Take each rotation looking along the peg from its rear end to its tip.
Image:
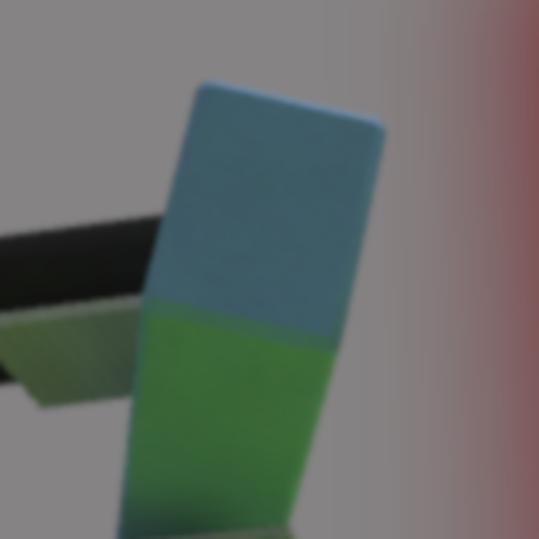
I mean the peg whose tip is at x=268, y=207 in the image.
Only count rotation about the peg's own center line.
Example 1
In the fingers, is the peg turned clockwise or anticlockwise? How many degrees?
Anticlockwise, 13°
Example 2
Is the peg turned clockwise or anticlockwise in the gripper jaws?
Anticlockwise
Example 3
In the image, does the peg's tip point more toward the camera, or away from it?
Toward
